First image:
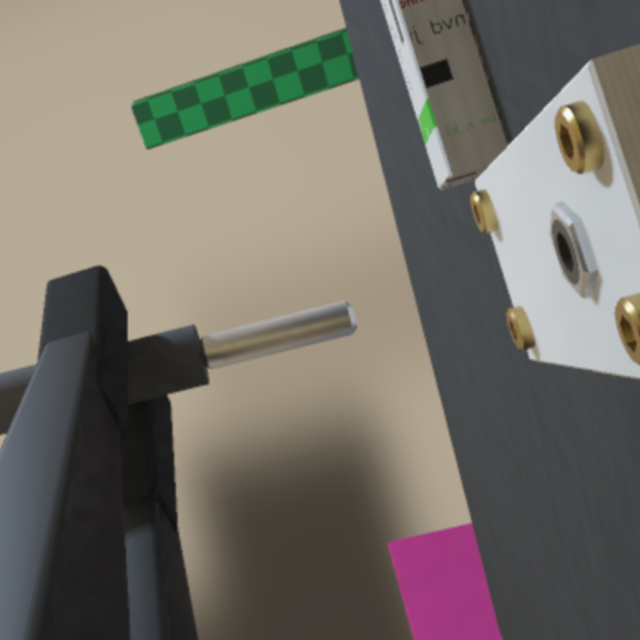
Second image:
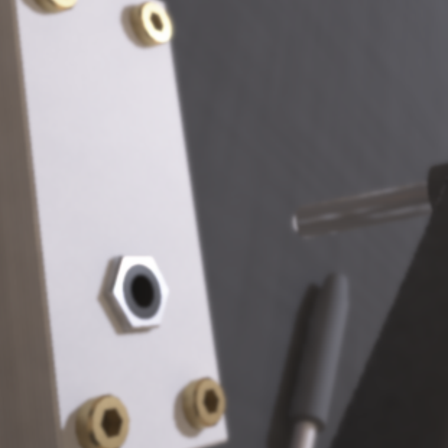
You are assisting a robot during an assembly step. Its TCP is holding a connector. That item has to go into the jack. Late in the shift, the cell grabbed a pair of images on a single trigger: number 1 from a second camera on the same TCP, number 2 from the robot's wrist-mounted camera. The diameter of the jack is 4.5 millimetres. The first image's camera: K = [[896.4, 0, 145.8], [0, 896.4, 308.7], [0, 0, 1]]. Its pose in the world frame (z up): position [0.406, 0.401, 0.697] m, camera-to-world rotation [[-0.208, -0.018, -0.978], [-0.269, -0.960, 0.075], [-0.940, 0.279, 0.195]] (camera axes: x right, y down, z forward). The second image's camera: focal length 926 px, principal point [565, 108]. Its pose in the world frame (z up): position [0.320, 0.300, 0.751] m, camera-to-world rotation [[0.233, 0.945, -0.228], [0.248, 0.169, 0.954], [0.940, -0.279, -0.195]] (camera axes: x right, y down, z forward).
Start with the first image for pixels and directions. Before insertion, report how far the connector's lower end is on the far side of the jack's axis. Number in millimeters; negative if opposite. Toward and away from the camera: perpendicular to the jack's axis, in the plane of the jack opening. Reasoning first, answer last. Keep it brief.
The first image: tip at [353, 316], jack at [565, 252]
The second image: tip at [299, 223], jack at [142, 291]
Let g be the gap along the axis, d the offset away from the first image's camera, and s the offset downward in the first image
s ≈ 0.5 mm
In the first image it looks 23.0 mm out along the axis: 0.97 g + 0.24 d = 23.0
In the second image it looks -2.8 mm across the axis (down is positive): -0.98 d - 0.17 s = -2.8
Solving: g = 23.0 mm, d = 2.8 mm
=> 2.8

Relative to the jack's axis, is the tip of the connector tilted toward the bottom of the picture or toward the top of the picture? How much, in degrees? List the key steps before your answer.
Tip at [353, 316]
30 mm back along its center line: [103, 378]
If it were straight, that would be at [110, 385]
The difference has a component of 7.9 px toward the top of the picture
At about 8.35 px/mm, that's 7.9 / 8.35 = 0.9 mm
Its rear end leans asin(0.9 / 30) = 2° that way, so its tip points toward the bottom of the picture
=> 2° down

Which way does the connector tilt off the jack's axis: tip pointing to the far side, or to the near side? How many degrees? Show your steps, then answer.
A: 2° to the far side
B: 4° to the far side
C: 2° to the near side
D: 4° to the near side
If it were straight, the connector would be seen about 89° from end-on
It's seen about 85° from end-on
Its rear end leans 89 - 85 = 4° to the near side, so its tip points to the far side
=> B

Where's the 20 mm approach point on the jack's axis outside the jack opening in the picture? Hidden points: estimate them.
[379, 304]

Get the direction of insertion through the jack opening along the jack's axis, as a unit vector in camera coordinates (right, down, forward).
[0.94, -0.28, -0.20]

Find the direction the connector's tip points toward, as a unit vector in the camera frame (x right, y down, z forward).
[0.96, -0.25, -0.12]

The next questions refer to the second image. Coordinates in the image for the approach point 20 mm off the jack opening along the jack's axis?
[282, 251]

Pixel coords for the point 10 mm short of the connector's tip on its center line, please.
[375, 208]

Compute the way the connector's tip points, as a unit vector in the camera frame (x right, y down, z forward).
[-0.96, 0.20, 0.18]

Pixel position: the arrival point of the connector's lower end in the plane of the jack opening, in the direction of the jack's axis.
[136, 269]

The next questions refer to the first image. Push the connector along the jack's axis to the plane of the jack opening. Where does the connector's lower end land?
[560, 258]
